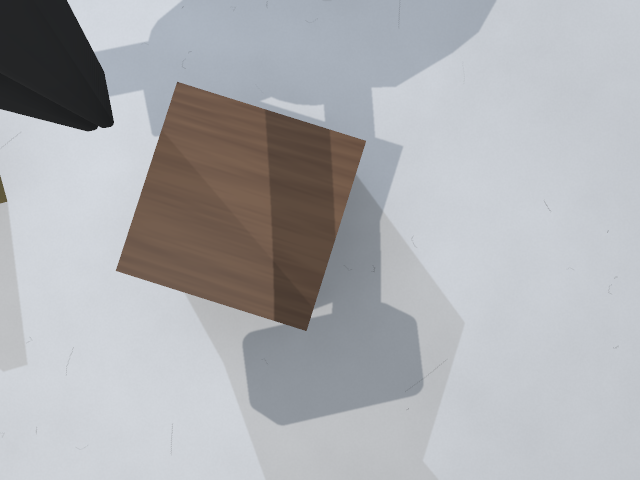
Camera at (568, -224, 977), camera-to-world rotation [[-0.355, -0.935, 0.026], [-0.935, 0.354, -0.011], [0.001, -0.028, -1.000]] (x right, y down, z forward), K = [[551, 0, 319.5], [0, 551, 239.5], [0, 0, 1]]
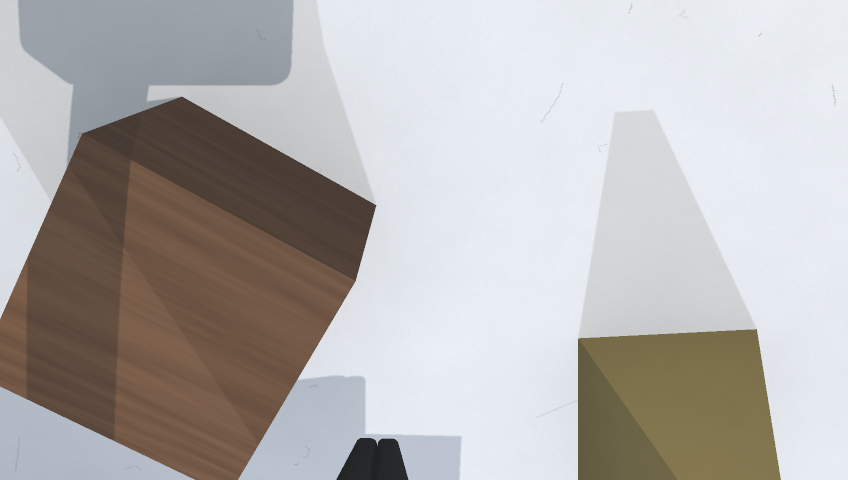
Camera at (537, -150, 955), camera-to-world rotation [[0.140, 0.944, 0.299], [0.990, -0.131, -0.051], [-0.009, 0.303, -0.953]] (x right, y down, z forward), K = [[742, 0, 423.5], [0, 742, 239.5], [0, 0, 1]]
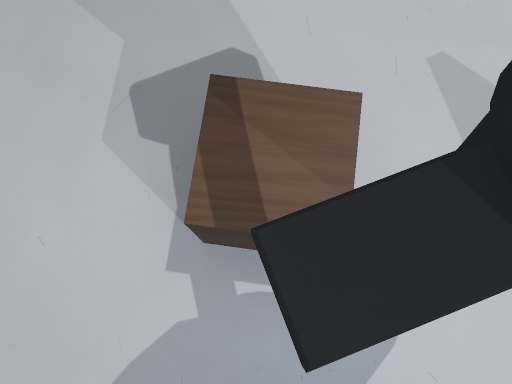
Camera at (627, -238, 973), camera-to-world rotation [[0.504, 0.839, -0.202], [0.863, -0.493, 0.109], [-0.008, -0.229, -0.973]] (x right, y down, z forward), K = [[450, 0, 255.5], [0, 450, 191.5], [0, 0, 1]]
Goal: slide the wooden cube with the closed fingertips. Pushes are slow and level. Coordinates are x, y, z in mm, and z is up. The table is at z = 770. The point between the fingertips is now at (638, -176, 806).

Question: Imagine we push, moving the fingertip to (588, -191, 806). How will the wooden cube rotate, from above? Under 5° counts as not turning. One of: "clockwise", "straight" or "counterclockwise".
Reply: counterclockwise
